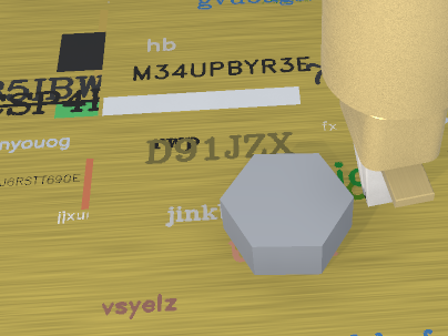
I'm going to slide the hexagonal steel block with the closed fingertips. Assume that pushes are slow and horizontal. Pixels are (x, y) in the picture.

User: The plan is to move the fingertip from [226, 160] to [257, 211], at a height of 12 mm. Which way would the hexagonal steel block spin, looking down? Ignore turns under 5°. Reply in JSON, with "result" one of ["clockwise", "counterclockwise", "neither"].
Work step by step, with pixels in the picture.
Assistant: In the picture, it goes mostly down.
The center of mass is at [287, 213].
The push's line passes left of the center of mass.
Pushing down, left of the center of mass, turns it counterclockwise.
Answer: {"result": "counterclockwise"}
